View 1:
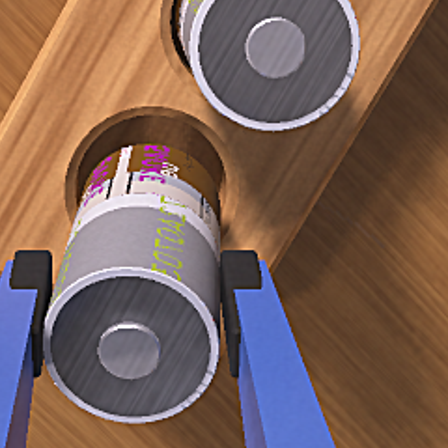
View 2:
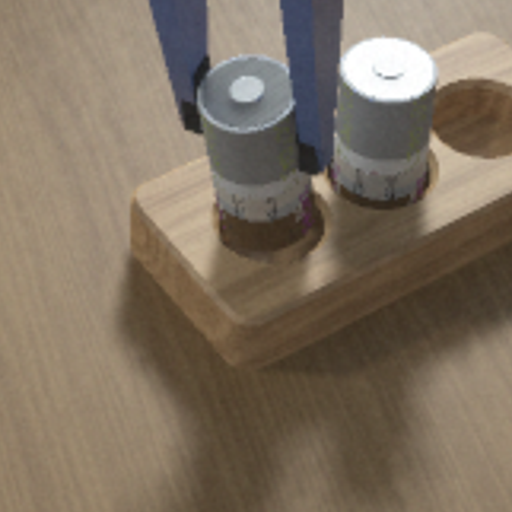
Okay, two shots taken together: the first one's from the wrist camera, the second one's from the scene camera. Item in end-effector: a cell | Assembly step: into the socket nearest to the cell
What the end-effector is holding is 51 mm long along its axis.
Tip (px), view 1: (150, 208)
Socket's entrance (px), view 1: (151, 191)
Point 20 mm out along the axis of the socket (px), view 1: (154, 220)
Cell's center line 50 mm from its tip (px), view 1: (130, 348)
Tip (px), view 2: (268, 213)
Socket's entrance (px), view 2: (271, 218)
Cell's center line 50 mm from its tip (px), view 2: (247, 92)
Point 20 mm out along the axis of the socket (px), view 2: (274, 165)
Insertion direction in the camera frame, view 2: [0.01, 0.77, 0.63]
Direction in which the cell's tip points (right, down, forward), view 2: [0.15, 0.70, 0.70]
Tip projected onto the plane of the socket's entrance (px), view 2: (267, 223)
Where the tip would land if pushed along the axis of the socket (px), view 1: (150, 203)
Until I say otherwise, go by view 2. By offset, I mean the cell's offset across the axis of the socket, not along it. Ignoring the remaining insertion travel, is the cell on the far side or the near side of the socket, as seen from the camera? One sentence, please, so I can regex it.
It is on the near side.
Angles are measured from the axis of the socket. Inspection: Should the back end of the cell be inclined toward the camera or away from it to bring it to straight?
The back end should be inclined 6° away from the camera.
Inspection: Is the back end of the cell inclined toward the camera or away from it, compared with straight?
The back end is inclined 6° toward the camera.
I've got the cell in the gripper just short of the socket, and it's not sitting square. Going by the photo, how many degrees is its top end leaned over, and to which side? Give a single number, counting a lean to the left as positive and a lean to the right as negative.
8°
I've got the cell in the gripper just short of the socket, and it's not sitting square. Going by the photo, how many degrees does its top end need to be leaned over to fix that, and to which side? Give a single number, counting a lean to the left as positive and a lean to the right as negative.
-8°
